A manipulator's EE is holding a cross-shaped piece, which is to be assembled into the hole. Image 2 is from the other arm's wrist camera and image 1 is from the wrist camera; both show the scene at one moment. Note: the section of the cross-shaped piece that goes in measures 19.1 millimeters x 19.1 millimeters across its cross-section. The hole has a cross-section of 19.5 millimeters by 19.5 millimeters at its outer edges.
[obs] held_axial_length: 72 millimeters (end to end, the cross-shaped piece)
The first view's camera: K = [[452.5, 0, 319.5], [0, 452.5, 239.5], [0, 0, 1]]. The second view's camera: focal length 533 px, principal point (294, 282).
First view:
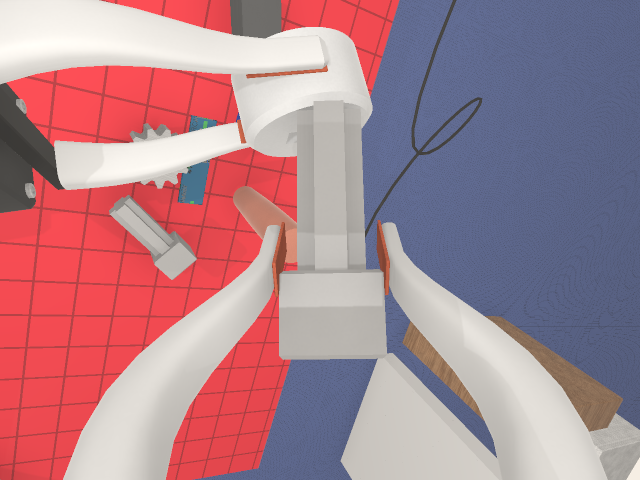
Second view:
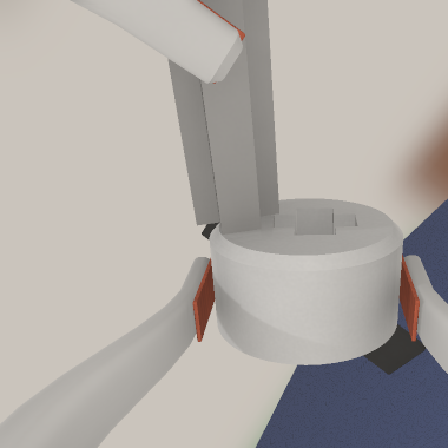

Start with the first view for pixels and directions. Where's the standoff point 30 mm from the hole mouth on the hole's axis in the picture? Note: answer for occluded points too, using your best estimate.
(336, 216)

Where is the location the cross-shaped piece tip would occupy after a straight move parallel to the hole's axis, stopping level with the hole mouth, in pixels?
(326, 108)

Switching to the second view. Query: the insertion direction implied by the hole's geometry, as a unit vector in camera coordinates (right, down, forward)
[0.02, 0.91, 0.42]

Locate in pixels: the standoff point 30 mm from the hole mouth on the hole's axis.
(314, 84)

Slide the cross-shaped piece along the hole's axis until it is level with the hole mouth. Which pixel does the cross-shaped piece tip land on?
(236, 220)

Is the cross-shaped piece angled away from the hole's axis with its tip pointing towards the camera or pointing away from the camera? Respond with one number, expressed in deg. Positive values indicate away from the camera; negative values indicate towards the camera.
14

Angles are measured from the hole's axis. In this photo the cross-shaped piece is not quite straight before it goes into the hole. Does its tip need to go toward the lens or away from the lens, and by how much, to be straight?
Toward the lens, 14°

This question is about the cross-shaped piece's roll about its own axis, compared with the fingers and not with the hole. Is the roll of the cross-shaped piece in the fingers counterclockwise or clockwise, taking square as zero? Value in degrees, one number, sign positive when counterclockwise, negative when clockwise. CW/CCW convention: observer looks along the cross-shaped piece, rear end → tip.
0

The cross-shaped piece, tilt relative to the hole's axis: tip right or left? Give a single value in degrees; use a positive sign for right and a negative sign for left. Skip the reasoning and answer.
1

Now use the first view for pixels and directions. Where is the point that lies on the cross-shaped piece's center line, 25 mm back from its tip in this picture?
(330, 193)

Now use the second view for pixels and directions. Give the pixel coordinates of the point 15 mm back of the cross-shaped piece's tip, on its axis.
(229, 150)

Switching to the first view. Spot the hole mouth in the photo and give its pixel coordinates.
(314, 134)

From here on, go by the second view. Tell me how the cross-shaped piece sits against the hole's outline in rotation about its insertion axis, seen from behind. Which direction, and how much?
Counterclockwise, 14 degrees

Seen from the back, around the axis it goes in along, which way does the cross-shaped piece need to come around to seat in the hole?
Clockwise

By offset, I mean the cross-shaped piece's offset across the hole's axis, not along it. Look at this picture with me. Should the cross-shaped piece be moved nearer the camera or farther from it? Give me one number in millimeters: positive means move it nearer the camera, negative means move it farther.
+1.7 mm

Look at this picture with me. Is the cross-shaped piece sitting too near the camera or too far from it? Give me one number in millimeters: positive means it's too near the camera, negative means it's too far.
-1.7 mm

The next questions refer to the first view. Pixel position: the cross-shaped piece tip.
(329, 116)

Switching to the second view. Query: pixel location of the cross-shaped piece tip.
(236, 209)

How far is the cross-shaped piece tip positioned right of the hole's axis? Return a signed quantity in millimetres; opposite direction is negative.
-18.3

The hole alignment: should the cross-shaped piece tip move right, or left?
right

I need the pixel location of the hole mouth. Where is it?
(314, 220)
